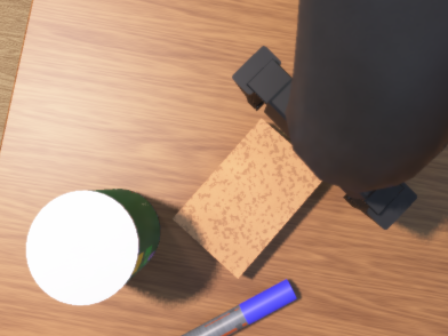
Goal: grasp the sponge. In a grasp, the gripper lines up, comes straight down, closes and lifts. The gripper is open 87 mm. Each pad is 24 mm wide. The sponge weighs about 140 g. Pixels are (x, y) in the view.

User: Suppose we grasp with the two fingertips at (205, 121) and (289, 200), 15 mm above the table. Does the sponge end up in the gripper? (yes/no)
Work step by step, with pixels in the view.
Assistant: Way in: a finger hits the sponge at (302, 190).
Answer: no
